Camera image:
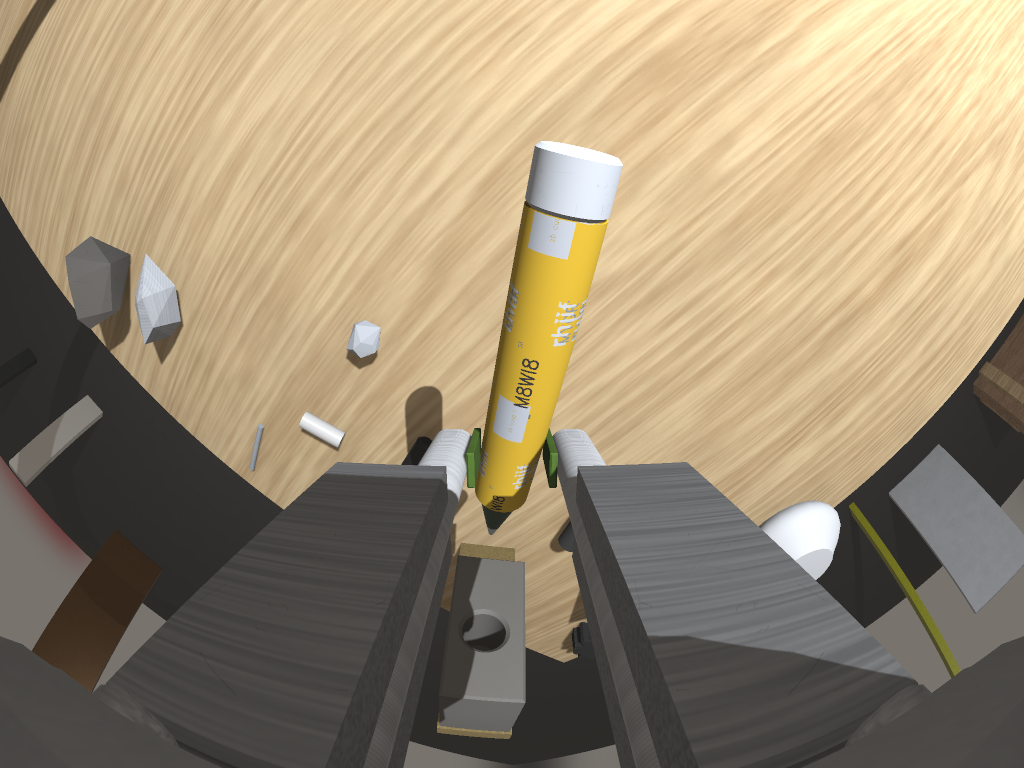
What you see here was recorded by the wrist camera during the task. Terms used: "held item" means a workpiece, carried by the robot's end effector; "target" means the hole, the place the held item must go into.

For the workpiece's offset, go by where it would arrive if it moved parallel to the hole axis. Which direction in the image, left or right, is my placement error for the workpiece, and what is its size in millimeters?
Left, 3.8 mm
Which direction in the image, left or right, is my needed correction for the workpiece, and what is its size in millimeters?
Right, 3.8 mm
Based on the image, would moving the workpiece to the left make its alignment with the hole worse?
Yes
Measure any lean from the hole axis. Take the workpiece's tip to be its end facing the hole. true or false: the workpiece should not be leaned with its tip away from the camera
true
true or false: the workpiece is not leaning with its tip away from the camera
false
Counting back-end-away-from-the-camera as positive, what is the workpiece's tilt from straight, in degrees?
-9.9 degrees
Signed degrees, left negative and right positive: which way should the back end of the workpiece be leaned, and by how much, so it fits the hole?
-2.9°
